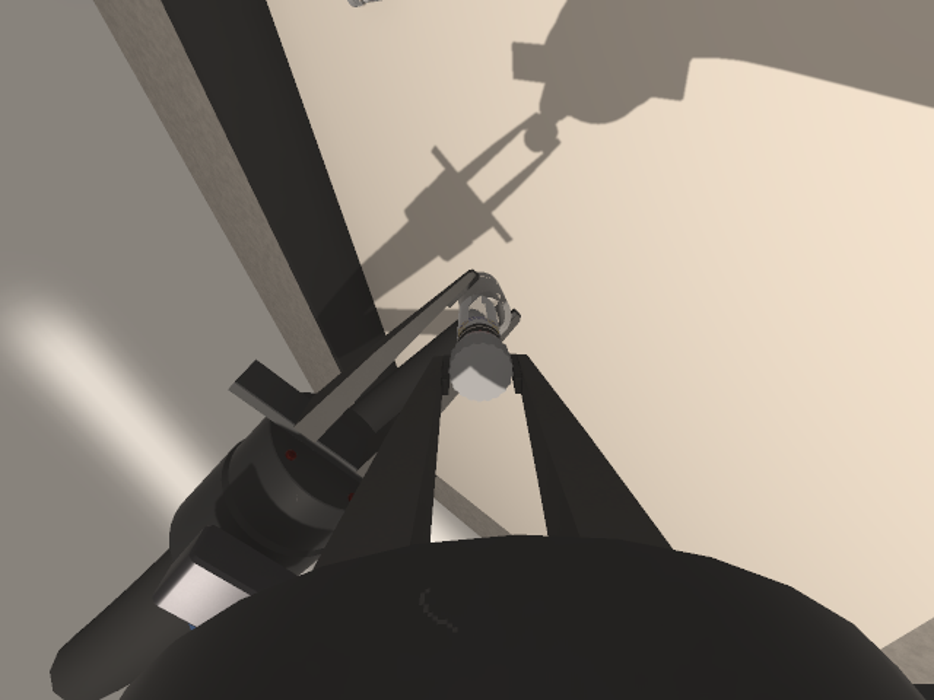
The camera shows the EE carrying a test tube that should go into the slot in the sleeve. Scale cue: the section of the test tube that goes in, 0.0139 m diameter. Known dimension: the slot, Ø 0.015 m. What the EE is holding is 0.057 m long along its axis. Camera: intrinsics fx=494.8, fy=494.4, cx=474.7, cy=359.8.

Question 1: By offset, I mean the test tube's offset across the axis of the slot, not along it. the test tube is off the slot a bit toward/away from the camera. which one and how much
toward, 3.6 mm
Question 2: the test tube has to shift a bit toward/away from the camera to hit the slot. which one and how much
away, 3.6 mm
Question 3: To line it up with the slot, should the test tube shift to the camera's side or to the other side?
the other side
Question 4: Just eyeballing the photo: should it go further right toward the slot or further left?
It should go further right.
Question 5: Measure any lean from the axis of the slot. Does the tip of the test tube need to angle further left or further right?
Further left
